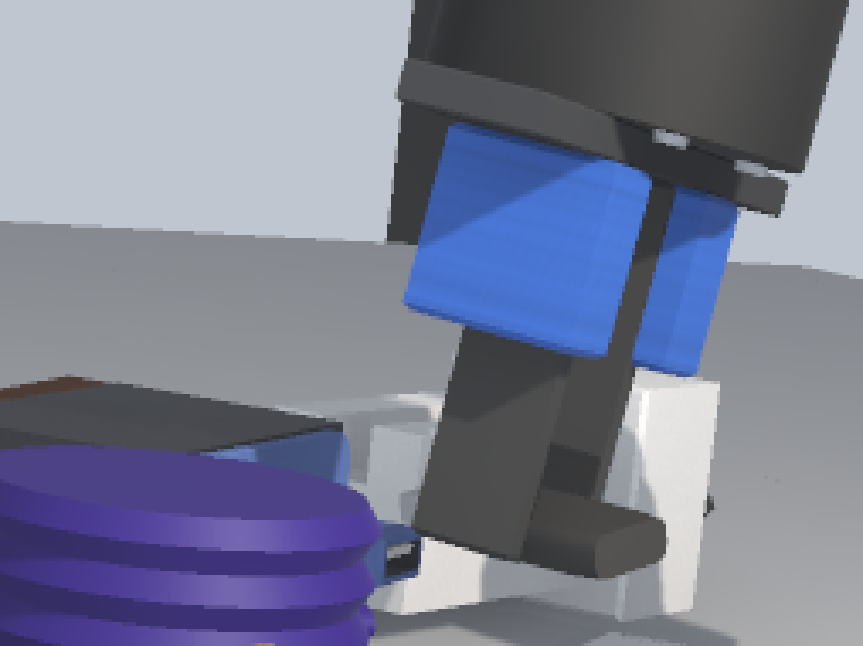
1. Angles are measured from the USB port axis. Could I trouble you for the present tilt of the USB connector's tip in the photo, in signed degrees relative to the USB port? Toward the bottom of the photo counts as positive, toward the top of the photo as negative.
-3°

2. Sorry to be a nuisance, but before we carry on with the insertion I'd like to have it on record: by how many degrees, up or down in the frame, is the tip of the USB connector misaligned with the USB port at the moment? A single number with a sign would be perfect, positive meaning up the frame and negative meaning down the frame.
+3°

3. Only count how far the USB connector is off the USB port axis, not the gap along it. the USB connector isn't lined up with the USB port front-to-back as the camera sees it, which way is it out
forward, toward the camera

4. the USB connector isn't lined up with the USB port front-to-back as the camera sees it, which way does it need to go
back, away from the camera

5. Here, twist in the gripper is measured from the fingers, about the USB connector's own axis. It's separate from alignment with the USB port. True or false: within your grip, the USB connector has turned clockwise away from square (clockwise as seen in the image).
False

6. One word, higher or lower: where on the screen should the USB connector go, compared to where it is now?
lower

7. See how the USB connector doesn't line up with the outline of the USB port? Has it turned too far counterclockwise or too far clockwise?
counterclockwise

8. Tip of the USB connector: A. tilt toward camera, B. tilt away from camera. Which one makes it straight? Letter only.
A

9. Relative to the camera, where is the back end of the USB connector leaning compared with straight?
Toward the camera

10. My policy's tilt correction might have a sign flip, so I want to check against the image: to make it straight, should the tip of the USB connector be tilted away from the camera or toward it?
The tip should be tilted toward the camera.
